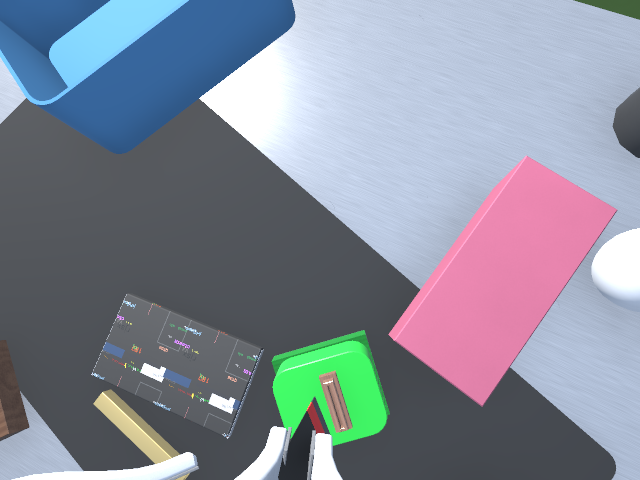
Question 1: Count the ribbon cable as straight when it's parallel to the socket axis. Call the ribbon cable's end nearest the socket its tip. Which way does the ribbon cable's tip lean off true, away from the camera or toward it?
Toward
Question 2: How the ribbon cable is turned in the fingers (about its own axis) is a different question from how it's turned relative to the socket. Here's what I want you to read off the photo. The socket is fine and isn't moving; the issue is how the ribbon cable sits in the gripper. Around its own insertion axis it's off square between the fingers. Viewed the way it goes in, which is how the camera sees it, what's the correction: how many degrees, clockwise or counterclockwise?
29 degrees clockwise
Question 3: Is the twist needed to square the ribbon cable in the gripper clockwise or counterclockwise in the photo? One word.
clockwise
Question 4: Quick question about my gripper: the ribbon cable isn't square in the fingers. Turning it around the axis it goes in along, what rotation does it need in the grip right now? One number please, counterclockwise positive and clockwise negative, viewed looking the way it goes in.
-29°
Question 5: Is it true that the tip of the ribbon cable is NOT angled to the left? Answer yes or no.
yes
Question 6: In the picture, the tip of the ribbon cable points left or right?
right
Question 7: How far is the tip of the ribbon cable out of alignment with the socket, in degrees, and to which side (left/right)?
16 degrees, right
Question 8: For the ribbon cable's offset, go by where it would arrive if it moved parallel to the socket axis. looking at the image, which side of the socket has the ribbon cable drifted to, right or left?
left
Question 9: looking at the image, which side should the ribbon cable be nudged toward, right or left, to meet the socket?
right
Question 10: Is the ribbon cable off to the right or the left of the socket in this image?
The left
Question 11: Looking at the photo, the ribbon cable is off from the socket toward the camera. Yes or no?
Yes
